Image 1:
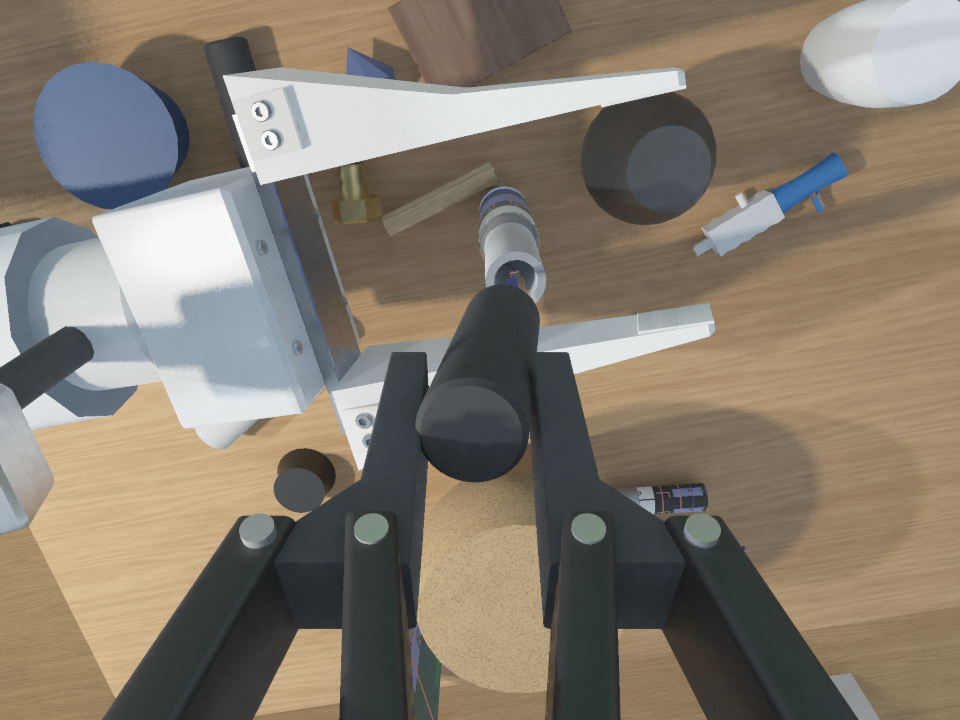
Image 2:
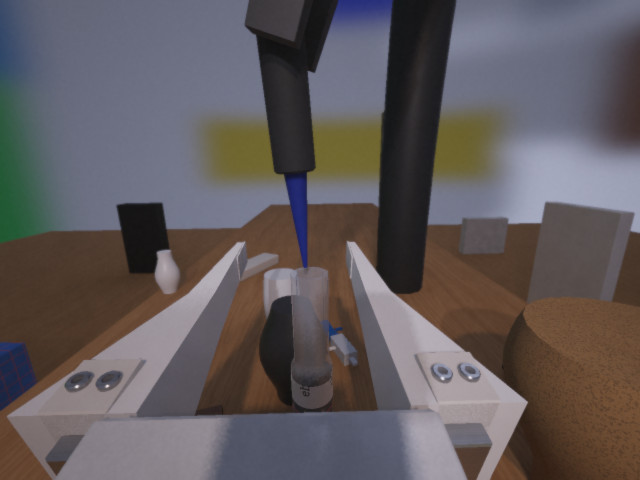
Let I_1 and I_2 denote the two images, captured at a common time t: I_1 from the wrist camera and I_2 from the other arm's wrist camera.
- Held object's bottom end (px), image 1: (513, 279)
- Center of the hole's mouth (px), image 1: (515, 281)
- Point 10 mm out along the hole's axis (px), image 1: (517, 290)
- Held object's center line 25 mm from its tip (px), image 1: (508, 299)
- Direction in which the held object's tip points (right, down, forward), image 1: [0.10, -0.32, 0.94]
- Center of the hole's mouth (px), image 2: (309, 273)
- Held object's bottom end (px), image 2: (305, 266)
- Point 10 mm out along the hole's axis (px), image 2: (308, 253)
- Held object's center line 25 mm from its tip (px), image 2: (300, 216)
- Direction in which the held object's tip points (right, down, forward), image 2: [0.08, 0.94, 0.33]
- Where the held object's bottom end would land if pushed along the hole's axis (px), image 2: (305, 273)
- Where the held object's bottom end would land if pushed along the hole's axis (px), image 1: (513, 276)

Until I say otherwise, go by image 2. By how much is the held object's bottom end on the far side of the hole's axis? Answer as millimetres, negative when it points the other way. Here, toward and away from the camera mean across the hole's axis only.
-0.4

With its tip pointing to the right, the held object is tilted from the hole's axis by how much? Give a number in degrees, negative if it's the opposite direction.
4

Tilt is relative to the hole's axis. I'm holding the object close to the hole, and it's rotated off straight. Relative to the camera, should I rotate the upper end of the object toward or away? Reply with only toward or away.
away

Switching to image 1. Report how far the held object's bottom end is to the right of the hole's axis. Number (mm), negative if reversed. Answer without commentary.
-0.5
